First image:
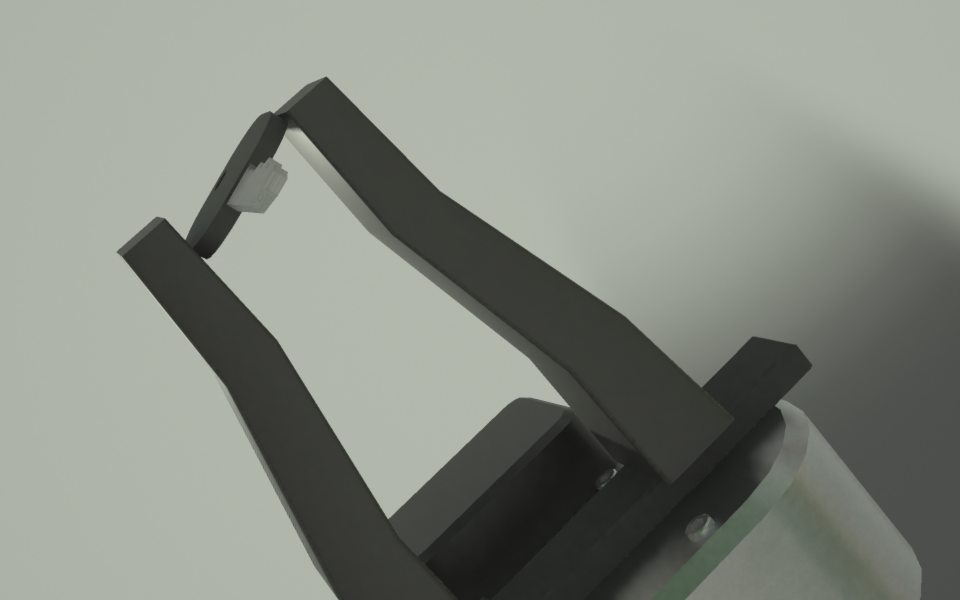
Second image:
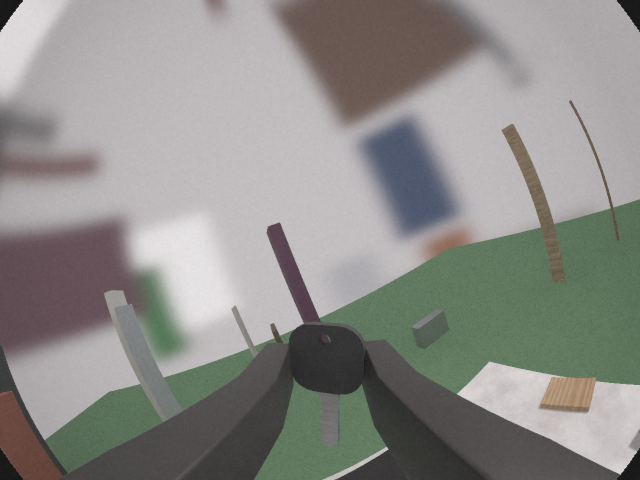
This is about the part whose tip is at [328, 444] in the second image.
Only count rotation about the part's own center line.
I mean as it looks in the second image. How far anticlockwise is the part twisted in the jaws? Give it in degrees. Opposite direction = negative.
-18
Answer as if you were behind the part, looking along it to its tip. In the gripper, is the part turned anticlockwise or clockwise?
Clockwise
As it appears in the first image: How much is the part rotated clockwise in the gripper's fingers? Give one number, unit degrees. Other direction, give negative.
-18
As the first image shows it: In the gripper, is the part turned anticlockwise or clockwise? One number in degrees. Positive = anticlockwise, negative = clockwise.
+18
